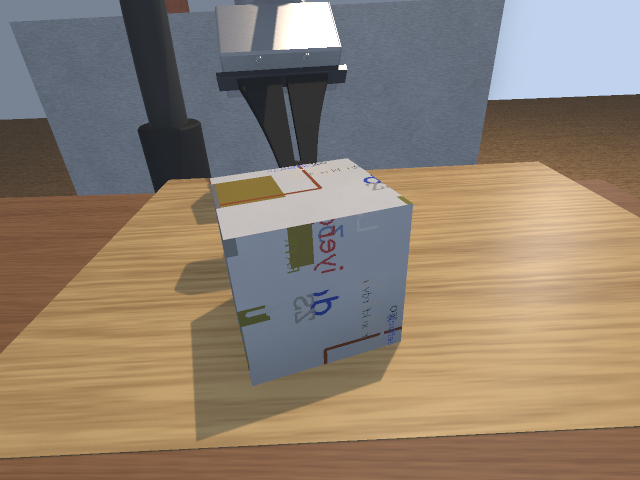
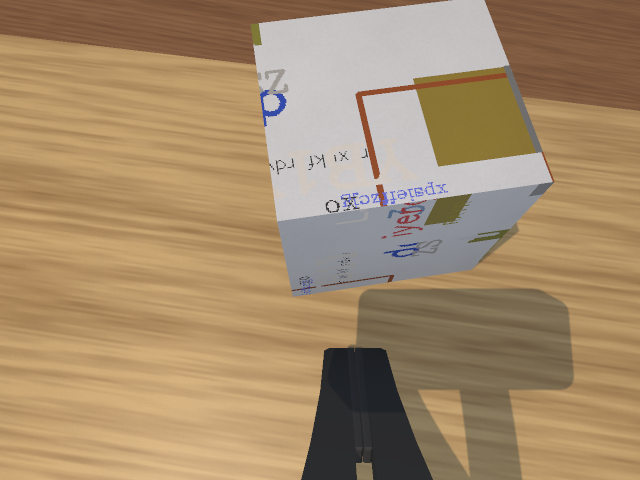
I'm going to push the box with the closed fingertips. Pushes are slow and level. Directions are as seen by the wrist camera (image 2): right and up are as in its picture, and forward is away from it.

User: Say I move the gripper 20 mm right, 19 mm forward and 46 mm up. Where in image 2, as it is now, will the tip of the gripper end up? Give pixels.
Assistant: (410, 201)

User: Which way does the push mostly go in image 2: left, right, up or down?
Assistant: up

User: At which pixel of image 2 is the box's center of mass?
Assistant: (376, 164)

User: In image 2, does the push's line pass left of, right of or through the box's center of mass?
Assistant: Right of it

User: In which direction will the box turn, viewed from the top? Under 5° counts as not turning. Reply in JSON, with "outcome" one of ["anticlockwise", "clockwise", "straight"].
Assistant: {"outcome": "anticlockwise"}

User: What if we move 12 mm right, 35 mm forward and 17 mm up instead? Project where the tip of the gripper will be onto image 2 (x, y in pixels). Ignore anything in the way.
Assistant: (381, 283)

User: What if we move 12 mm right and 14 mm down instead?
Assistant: (395, 400)

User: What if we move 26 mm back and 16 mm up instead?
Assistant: (362, 314)
